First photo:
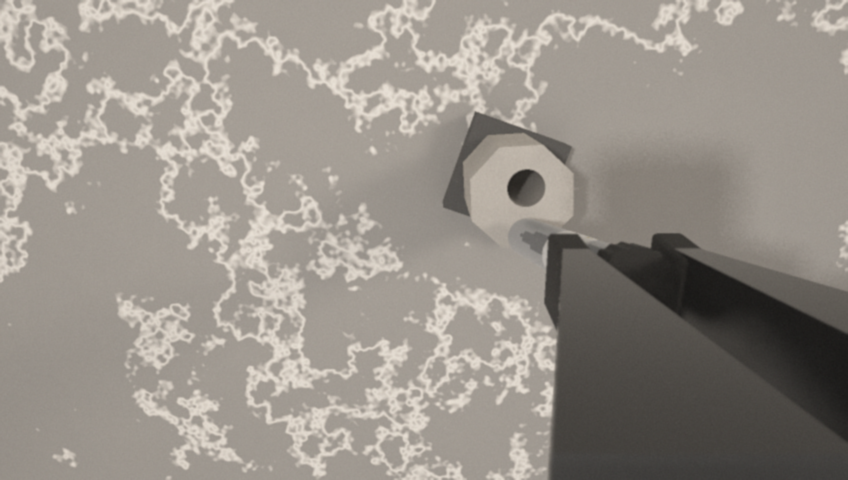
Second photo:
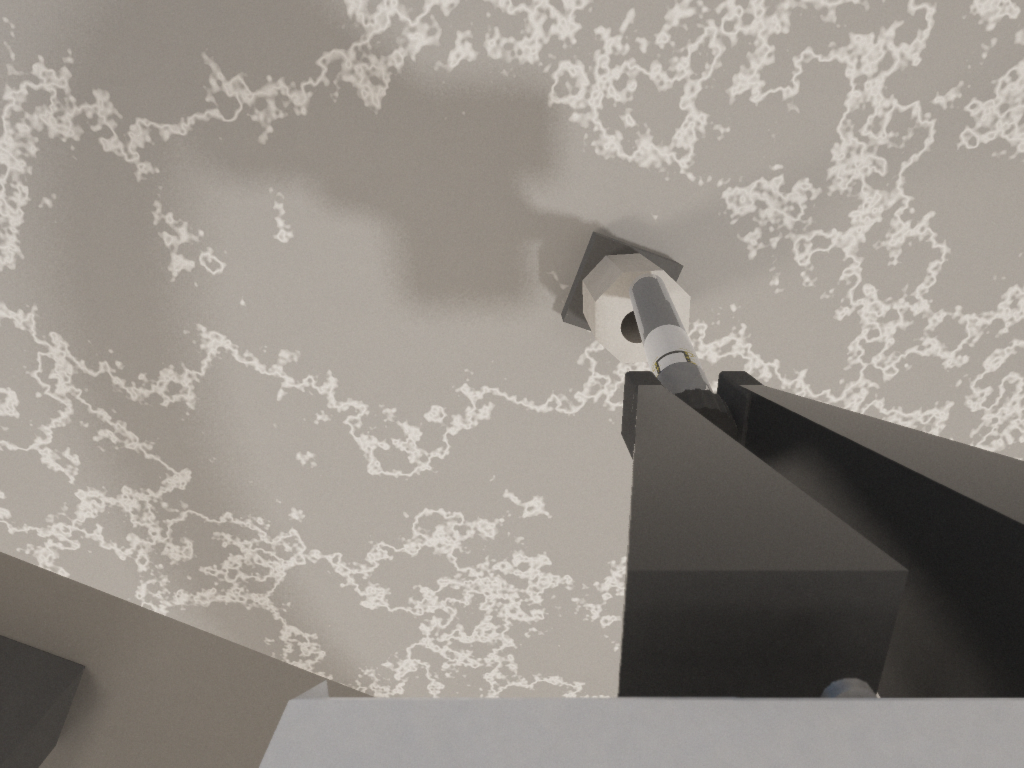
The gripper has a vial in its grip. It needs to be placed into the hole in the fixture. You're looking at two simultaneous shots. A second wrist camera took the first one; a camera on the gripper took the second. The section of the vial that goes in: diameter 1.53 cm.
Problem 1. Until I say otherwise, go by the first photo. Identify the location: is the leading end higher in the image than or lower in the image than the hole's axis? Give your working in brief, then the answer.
Leading end at (525, 236), hole at (526, 188)
Gap along the axis ≈ 7.9 mm
Pushed straight in, it lands at (522, 231)
Its miss has a component of 43.6 px down in the image
Scale that way ≈ 2.35 px/mm
Offset = 43.6 / 2.35 = 18.6 mm
Final answer: Lower

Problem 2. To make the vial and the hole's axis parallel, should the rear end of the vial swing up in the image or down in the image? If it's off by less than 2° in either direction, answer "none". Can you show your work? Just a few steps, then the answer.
Leading end at (525, 236)
30 mm back along its center line: (545, 245)
If it were straight, that would be at (538, 258)
The difference has a component of 12.2 px up in the image
At about 2.67 px/mm, that's 12.2 / 2.67 = 4.6 mm
Its rear end leans asin(4.6 / 30) = 9° that way, so its leading end points down in the image
Final answer: Down

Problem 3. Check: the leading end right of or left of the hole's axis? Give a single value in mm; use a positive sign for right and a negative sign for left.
-0.6

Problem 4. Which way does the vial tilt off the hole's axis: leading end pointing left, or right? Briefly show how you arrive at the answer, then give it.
Leading end at (525, 236)
30 mm back along its center line: (545, 245)
If it were straight, that would be at (538, 258)
The difference has a component of 6.5 px right
At about 2.78 px/mm, that's 6.5 / 2.78 = 2.3 mm
Its rear end leans asin(2.3 / 30) = 4° that way, so its leading end points left
Final answer: Left
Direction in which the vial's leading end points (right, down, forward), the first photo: [-0.07, -0.11, 0.99]
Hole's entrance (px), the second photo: (638, 326)
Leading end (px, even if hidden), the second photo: (646, 289)
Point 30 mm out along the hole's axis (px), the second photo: (653, 346)
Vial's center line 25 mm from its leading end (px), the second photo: (655, 312)
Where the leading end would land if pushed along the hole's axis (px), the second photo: (642, 286)
